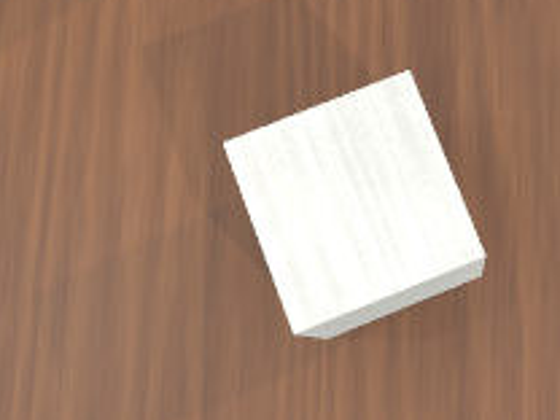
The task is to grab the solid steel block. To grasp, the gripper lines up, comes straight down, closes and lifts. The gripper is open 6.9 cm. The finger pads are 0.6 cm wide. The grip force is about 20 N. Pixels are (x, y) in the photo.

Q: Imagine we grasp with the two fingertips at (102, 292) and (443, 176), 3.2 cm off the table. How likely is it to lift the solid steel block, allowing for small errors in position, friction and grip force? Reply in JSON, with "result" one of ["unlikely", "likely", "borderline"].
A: {"result": "borderline"}
